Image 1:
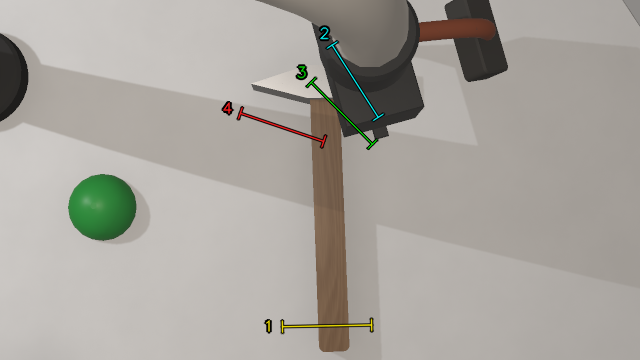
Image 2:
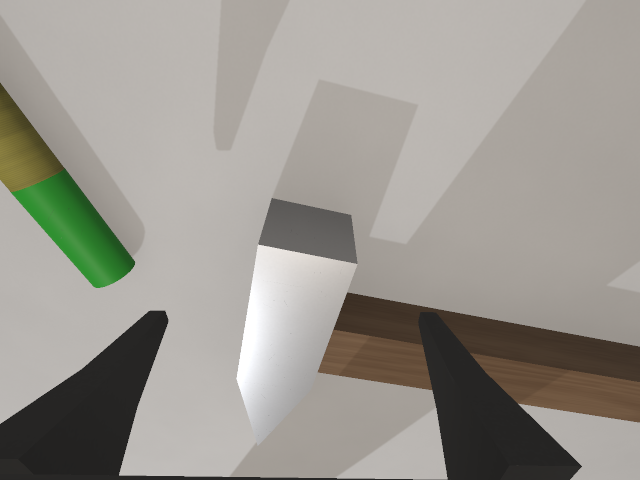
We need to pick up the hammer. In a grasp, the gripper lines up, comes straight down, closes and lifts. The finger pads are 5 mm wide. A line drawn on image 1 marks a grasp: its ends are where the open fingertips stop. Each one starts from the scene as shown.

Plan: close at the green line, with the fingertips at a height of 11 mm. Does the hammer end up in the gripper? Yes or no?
No

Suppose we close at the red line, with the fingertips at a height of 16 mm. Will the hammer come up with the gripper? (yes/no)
no
